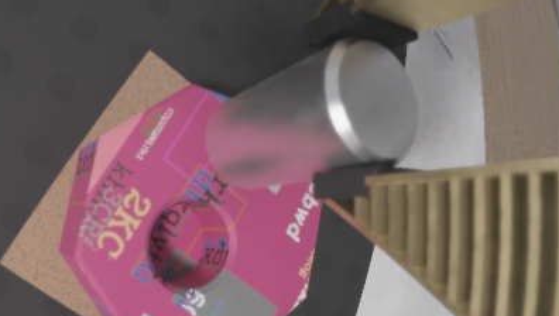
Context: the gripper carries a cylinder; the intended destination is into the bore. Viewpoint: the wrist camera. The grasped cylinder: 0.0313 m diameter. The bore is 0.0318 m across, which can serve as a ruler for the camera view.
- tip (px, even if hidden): (244, 143)
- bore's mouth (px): (193, 245)
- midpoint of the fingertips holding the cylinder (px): (340, 112)
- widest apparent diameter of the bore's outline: 91 px
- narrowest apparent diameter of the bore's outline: 81 px
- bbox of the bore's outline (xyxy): [151, 199, 232, 290]
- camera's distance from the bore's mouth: 16.0 cm
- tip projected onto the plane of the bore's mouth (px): (225, 148)
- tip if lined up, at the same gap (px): (210, 247)
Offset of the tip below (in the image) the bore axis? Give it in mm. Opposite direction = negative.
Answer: -33.2
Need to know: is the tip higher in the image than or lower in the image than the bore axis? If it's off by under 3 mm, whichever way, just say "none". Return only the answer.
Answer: higher
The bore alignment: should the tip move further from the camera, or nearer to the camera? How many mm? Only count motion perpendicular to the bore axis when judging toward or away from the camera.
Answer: 16.2 mm nearer
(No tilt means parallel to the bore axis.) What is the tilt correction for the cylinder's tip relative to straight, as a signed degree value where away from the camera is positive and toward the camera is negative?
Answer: -2°
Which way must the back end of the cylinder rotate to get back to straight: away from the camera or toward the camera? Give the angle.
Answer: Away from the camera, 2°
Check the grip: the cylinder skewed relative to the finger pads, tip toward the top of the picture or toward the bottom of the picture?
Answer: down
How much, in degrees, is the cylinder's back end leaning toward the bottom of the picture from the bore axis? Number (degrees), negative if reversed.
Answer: -2
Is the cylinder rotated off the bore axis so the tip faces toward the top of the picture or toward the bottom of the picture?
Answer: down
